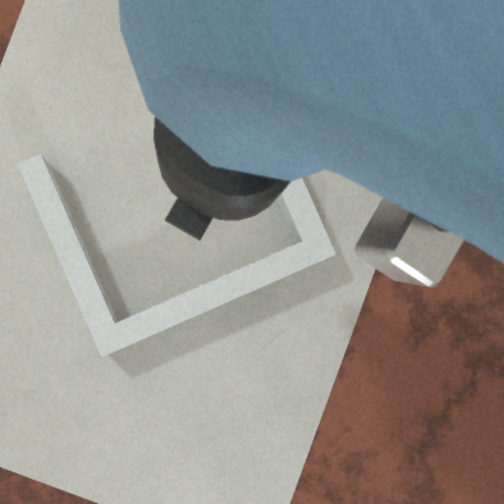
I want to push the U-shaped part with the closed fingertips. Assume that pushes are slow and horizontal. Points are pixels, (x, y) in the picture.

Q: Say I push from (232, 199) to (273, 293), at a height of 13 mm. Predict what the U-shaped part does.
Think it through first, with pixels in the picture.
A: In the picture, it goes mostly down.
The center of mass is at (187, 238).
The push's line passes right of the center of mass.
Pushing down, right of the center of mass, turns it clockwise.
Answer: It slides, and turns clockwise by about 10° (seen from above).
